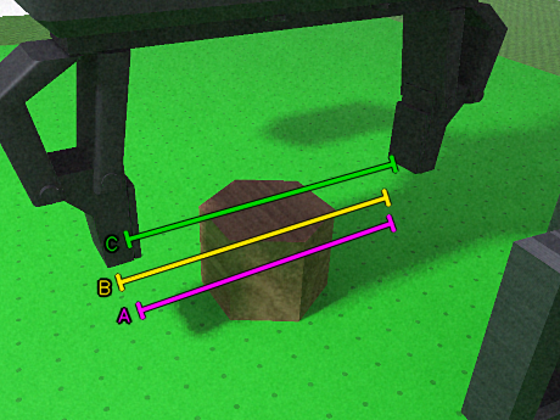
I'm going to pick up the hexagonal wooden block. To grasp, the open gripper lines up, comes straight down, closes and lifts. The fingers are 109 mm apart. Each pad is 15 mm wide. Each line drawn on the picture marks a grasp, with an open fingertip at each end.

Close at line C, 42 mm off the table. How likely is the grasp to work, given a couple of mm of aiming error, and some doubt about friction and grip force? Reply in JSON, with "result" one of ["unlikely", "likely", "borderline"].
{"result": "unlikely"}
